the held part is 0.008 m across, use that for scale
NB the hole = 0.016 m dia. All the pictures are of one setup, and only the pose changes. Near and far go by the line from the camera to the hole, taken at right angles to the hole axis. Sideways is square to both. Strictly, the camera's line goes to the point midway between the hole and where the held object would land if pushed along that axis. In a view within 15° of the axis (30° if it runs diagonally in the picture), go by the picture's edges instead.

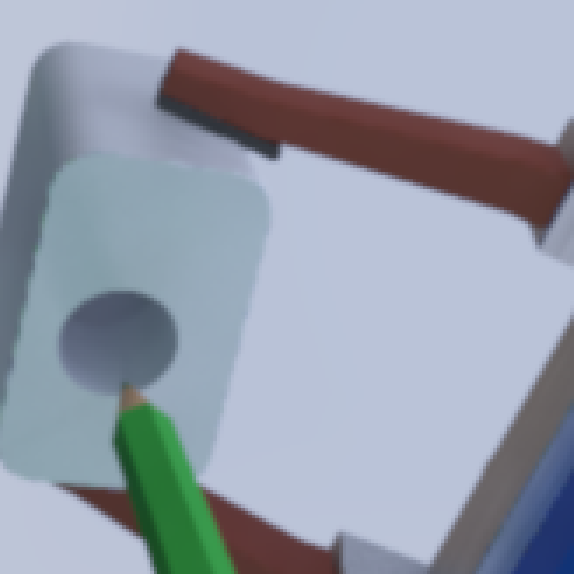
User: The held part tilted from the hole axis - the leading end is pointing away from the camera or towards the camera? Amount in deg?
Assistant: Away, 5.2°
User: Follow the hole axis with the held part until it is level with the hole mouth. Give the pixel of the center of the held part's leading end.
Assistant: [125, 383]
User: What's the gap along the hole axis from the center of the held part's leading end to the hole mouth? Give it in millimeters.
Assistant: 0.2 mm

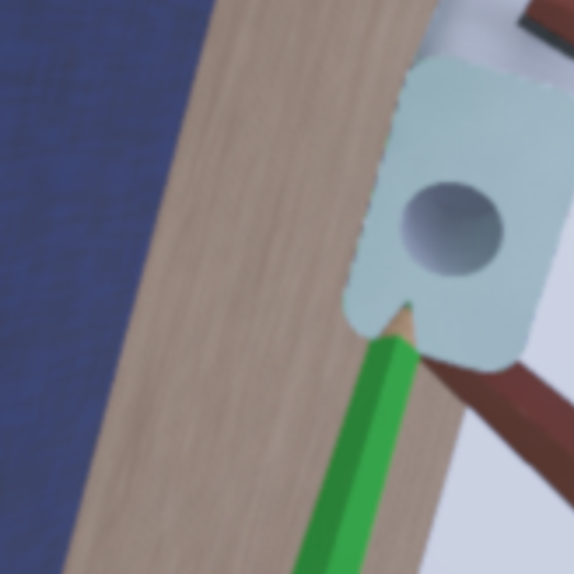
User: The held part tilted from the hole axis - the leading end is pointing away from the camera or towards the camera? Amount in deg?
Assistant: 0.0°
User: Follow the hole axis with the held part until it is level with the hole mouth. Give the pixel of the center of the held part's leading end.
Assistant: [431, 229]
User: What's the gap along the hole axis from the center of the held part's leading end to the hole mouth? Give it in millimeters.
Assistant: 25.5 mm

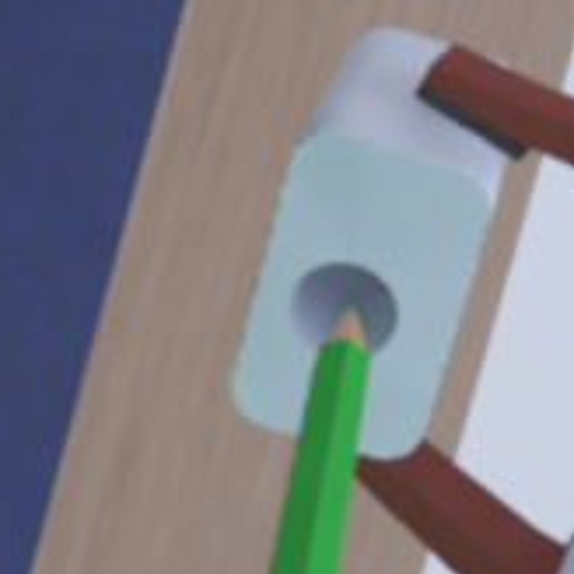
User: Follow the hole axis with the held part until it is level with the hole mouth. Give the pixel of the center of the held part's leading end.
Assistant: [363, 279]
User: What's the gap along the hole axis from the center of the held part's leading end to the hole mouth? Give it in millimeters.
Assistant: 9.4 mm

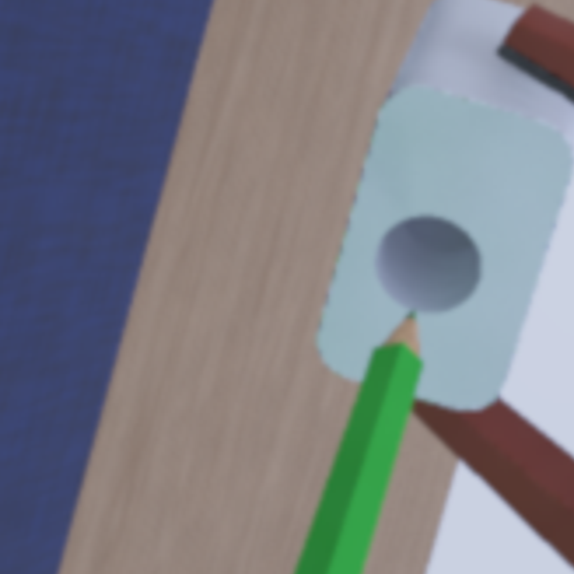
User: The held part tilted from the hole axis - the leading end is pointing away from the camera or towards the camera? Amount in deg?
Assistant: 0.0°
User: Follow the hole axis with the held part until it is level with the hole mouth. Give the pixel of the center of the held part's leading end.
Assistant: [428, 265]
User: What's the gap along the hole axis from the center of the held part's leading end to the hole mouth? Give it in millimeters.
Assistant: 16.6 mm
